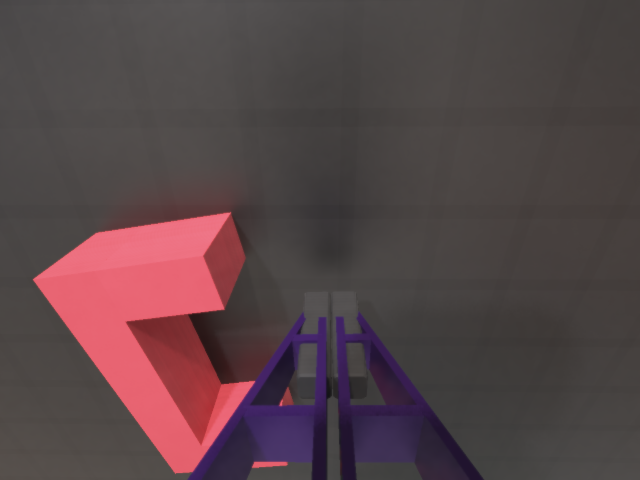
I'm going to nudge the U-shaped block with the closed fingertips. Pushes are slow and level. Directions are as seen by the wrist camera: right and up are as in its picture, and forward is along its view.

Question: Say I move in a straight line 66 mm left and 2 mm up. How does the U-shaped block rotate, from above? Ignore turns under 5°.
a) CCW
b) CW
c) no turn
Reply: a

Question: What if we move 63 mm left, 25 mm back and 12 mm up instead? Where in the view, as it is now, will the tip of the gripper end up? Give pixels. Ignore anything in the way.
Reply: [79, 272]

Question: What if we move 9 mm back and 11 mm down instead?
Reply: [331, 343]

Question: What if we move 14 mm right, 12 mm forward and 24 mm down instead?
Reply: [368, 361]

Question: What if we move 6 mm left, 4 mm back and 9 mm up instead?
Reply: [313, 274]
